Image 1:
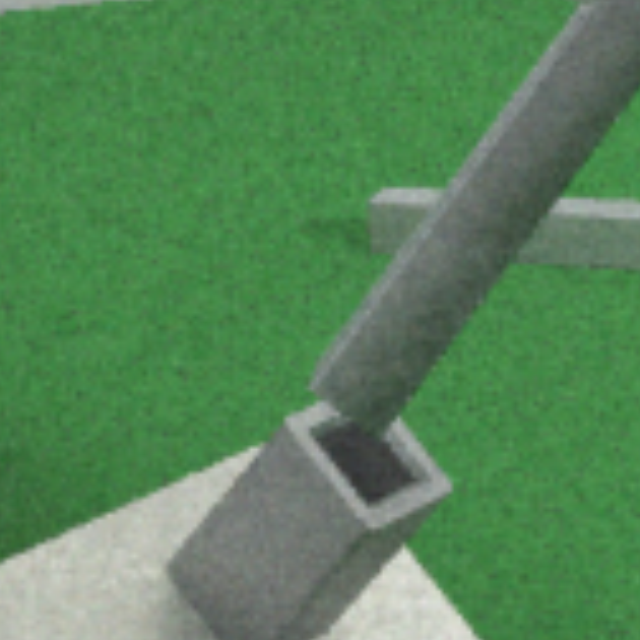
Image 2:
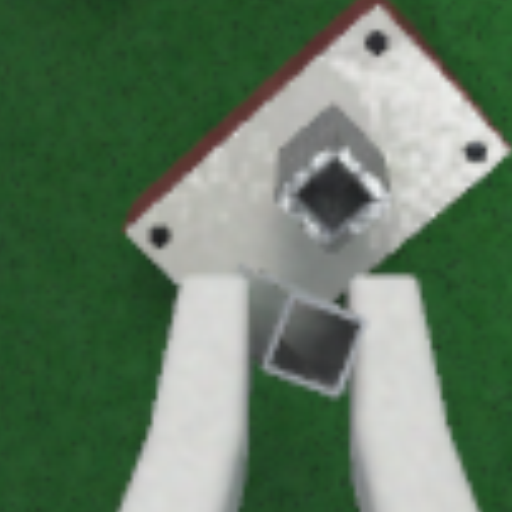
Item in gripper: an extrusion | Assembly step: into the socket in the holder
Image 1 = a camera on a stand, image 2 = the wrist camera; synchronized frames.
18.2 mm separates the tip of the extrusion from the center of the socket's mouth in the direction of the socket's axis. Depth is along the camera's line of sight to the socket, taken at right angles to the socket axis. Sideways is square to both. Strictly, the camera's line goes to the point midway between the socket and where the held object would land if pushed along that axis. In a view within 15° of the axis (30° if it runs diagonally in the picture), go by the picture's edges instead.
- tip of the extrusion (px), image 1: (348, 401)
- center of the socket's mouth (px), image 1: (369, 455)
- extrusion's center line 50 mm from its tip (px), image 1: (609, 47)
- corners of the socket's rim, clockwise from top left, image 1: (316, 433), (369, 409), (423, 476), (370, 502)
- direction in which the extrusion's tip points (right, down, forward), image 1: [-0.59, 0.80, 0.10]
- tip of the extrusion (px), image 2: (255, 297)
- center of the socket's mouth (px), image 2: (334, 199)
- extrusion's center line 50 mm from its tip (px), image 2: (287, 323)
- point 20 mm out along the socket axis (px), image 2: (336, 236)
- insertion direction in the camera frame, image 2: [0.00, -0.36, 0.93]
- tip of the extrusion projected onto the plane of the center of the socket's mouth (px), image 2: (259, 260)
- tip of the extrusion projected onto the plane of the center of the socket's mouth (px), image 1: (265, 499)

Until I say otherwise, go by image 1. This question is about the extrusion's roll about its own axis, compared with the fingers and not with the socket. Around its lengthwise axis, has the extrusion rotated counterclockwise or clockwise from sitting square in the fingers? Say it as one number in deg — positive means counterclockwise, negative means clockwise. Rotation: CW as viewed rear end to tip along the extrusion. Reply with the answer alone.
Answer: -21

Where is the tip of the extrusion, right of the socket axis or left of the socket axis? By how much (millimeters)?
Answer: left, 5.9 mm

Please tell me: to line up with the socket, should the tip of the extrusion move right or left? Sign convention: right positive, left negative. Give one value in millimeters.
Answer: 5.9

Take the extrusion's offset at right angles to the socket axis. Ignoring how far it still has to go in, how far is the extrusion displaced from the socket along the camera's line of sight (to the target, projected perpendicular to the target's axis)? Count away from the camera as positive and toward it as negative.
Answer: -18.4 mm

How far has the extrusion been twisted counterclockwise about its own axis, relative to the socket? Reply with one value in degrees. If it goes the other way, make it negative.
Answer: 25

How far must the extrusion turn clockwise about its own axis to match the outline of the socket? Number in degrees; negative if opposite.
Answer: 25

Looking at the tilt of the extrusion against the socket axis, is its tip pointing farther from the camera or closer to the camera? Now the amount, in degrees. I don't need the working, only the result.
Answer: closer, 21°

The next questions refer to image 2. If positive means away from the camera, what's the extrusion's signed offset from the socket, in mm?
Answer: +12.9 mm

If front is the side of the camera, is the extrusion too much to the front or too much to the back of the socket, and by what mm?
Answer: Too much to the back, 12.9 mm.
